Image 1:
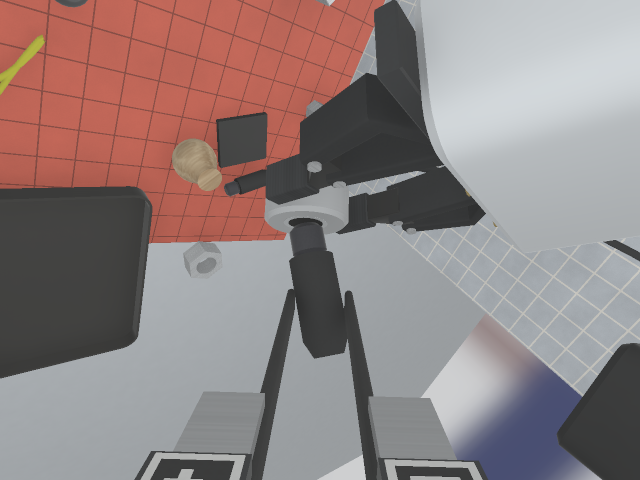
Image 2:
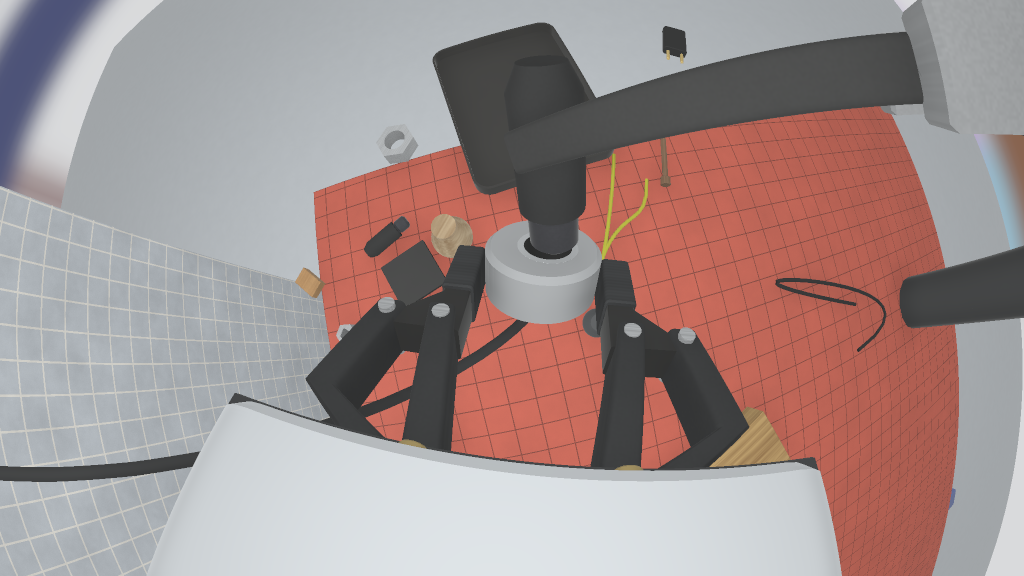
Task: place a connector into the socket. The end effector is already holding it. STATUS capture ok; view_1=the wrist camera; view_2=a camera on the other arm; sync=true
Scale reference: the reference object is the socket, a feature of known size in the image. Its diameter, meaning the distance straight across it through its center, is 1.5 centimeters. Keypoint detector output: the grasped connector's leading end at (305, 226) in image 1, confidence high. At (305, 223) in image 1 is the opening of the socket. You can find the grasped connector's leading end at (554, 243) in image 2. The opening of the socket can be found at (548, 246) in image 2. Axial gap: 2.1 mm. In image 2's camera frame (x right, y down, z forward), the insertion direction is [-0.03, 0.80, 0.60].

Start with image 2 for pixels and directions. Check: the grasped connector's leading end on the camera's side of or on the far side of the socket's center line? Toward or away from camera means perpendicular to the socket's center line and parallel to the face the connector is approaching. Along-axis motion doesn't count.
Camera's side

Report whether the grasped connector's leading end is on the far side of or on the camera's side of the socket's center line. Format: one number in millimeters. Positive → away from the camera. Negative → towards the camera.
-1.3

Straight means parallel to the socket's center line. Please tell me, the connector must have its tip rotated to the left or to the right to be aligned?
To the left.

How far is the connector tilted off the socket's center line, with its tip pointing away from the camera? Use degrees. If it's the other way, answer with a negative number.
9.9

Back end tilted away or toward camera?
toward

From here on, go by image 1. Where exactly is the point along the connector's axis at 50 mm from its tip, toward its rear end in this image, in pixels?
(327, 344)

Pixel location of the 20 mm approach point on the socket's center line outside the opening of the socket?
(303, 268)

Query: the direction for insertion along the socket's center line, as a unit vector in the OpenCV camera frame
[0.03, -0.96, 0.27]

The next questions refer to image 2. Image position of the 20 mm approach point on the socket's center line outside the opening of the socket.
(553, 186)

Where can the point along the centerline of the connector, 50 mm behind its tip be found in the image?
(542, 78)

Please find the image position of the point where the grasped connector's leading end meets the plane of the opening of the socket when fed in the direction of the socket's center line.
(553, 248)

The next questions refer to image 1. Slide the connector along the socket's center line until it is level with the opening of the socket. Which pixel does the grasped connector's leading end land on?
(305, 221)

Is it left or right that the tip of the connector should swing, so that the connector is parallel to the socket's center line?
Right

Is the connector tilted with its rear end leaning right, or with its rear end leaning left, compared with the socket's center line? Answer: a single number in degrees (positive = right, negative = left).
12.3
